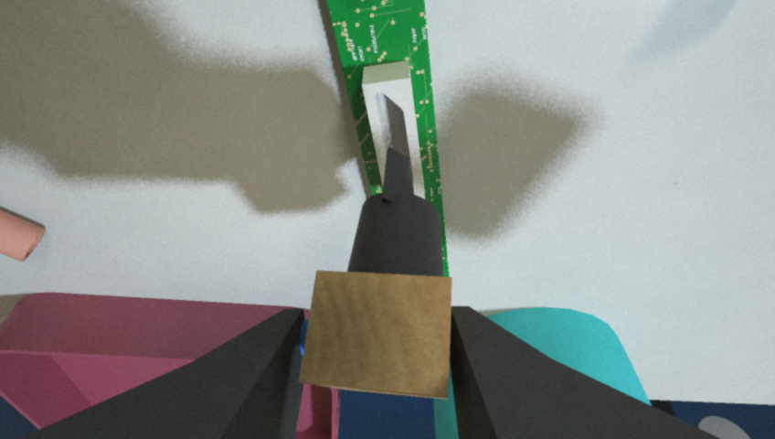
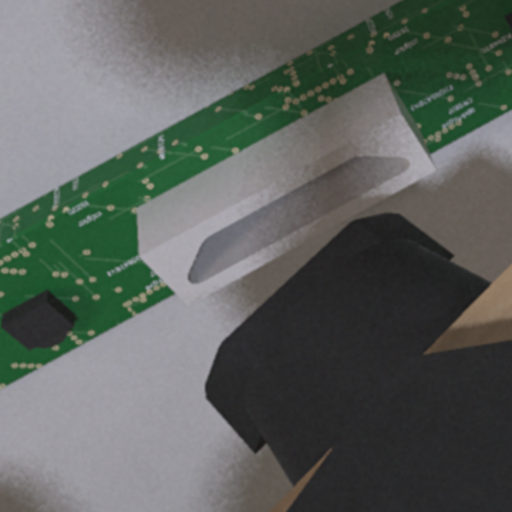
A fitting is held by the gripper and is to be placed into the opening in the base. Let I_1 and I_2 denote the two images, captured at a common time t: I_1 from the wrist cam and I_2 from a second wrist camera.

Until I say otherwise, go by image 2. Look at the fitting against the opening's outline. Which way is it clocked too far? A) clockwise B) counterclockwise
A
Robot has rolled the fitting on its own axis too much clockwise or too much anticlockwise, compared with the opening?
clockwise
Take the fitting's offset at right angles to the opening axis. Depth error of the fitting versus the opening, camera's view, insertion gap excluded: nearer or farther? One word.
nearer
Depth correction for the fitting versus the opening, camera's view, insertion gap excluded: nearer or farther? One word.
farther
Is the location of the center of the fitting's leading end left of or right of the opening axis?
Left
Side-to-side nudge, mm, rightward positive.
2.0 mm
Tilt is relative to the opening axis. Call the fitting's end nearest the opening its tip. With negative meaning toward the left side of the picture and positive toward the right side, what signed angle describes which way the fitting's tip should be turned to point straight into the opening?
+25°
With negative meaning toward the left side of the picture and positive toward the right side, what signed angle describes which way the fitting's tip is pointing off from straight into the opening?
-25°
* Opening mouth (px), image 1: [397, 150]
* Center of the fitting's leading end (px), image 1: [404, 181]
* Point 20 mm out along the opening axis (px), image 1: [398, 193]
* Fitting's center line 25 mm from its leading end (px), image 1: [396, 273]
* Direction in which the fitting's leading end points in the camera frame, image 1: [0.09, -0.92, 0.38]
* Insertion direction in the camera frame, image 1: [0.01, -0.68, 0.74]
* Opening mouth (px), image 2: [292, 212]
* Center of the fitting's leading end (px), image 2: [294, 288]
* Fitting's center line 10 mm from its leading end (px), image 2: [337, 327]
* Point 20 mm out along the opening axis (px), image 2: [313, 305]
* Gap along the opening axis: 17.3 mm
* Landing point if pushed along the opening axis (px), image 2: [277, 208]
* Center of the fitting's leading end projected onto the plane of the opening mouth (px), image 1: [402, 145]
